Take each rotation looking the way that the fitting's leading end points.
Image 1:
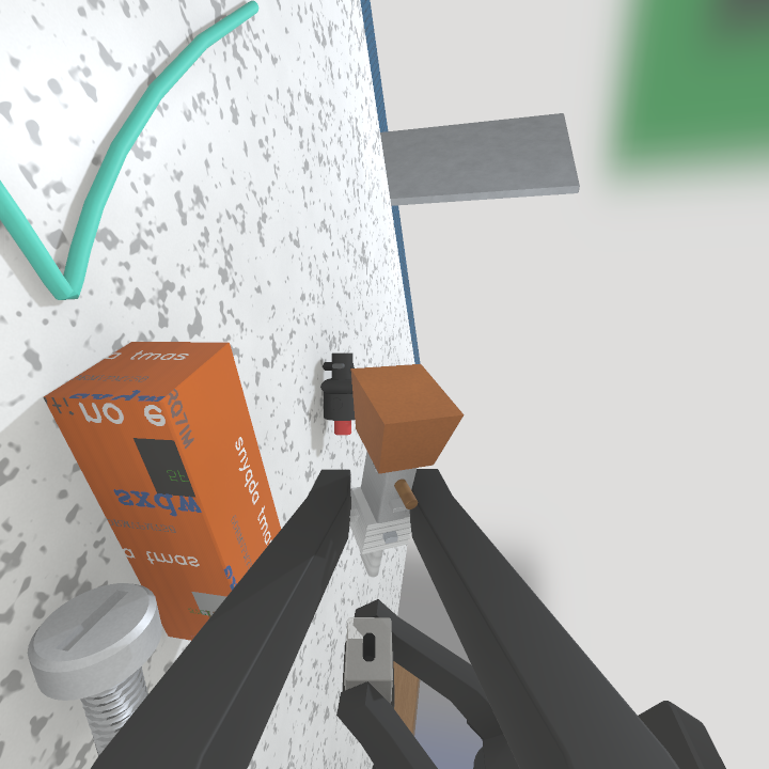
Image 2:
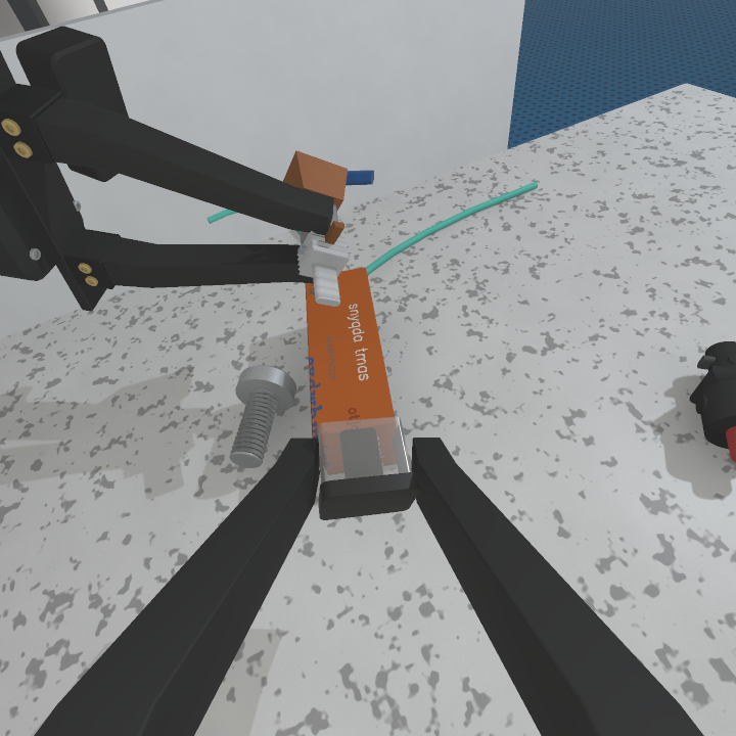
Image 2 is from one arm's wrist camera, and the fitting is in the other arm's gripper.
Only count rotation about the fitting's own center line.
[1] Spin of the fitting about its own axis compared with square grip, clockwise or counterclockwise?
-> counterclockwise

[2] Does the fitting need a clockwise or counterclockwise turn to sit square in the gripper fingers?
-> clockwise
